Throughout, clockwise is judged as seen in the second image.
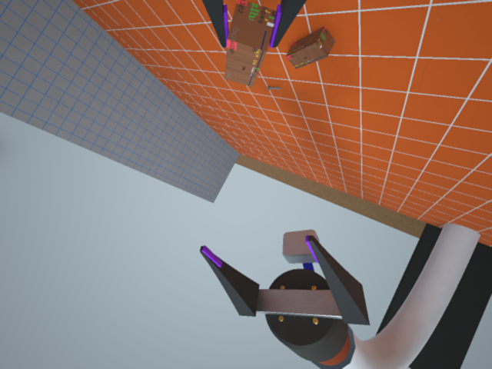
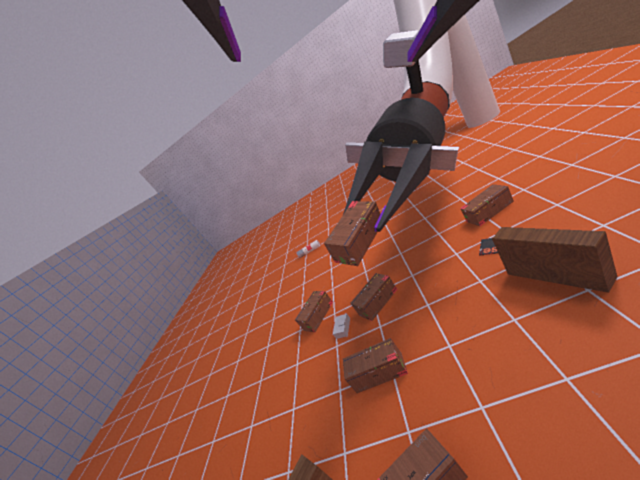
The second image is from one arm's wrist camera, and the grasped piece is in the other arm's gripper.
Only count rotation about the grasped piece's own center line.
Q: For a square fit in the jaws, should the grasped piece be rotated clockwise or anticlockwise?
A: clockwise
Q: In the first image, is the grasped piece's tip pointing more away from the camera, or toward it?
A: away
